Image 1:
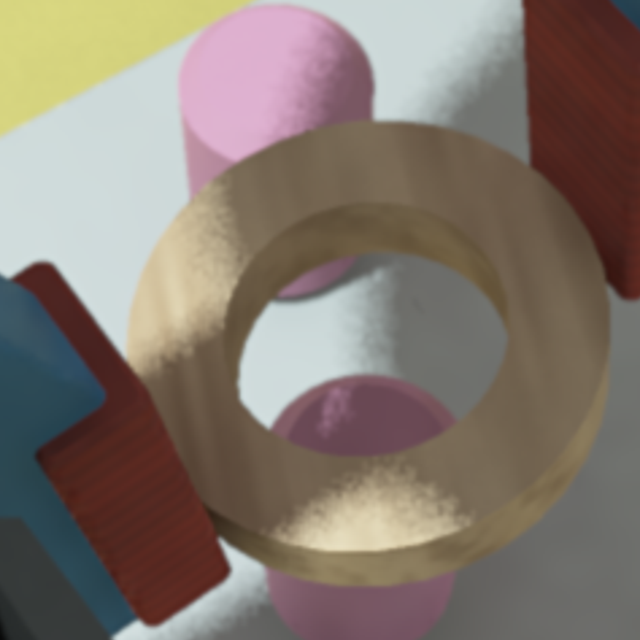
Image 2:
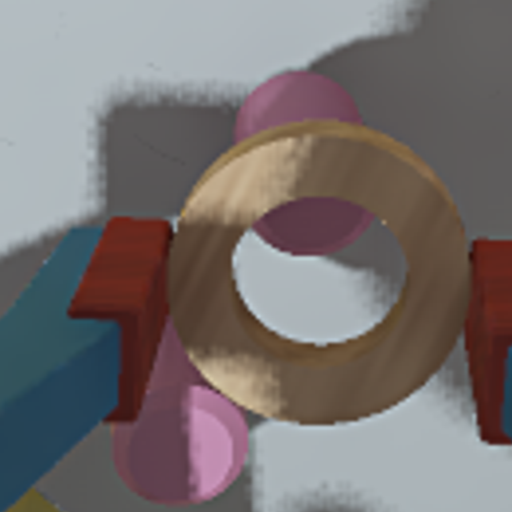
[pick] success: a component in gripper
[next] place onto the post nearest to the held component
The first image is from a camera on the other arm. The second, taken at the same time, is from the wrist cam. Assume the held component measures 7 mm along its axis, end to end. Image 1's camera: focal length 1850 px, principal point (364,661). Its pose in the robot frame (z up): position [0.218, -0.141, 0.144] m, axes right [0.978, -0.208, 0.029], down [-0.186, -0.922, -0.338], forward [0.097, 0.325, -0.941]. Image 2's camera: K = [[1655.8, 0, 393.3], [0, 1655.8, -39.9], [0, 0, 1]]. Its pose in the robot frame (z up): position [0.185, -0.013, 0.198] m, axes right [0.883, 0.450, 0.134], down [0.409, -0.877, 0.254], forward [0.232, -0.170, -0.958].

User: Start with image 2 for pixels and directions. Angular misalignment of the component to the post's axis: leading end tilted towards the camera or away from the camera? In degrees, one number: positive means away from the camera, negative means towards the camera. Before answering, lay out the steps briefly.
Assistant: Leading end at (320,261)
10 mm back along its center line: (318,294)
If it were straight, that would be at (328,301)
The difference has a component of 8.9 px towards the camera
At about 8.48 px/mm, that's 8.9 / 8.48 = 1.0 mm
Its tail end leans asin(1.0 / 10) = 6° that way, so its leading end points away from the camera
Final answer: +6
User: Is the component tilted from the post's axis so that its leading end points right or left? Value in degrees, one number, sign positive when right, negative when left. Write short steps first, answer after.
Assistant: Leading end at (320,261)
10 mm back along its center line: (318,294)
If it were straight, that would be at (328,301)
The difference has a component of 8.9 px left
At about 9.37 px/mm, that's 8.9 / 9.37 = 0.9 mm
Its tail end leans asin(0.9 / 10) = 5° that way, so its leading end points right
Final answer: +5
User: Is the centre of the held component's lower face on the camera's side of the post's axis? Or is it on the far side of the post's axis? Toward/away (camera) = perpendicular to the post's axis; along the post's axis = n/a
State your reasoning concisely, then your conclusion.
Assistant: Image 2: leading end at (320,261), post at (313,198)
Image 1: leading end at (375,372), post at (367,457)
Let g be the gap along the axis, d the offset away from image 2's camera, and s the offset to the right in image 2
s ≈ -0.8 mm
In image 2 it looks 7.1 mm out along the axis: 0.4 g + 0.92 d = 7.1
In image 1 it looks 6.1 mm out along the axis: 0.44 g - 0.54 d + 0.72 s = 6.1
Solving: g = 16.1 mm, d = 0.7 mm
Final answer: far side
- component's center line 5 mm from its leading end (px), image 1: (367,337)
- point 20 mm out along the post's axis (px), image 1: (376,331)
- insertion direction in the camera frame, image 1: [-0.03, 0.34, 0.94]
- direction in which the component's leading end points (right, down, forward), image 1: [0.11, 0.33, 0.94]
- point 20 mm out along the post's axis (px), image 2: (329,269)
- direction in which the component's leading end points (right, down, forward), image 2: [-0.02, -0.17, 0.98]
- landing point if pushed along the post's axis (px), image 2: (308,205)
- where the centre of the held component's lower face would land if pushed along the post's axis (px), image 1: (368,469)
